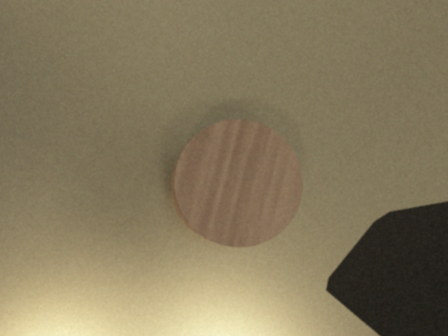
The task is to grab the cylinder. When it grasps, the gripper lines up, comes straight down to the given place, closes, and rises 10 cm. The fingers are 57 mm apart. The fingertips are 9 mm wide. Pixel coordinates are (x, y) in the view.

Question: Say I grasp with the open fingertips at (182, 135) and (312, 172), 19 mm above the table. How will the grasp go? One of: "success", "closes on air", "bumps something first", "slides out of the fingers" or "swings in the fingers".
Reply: success
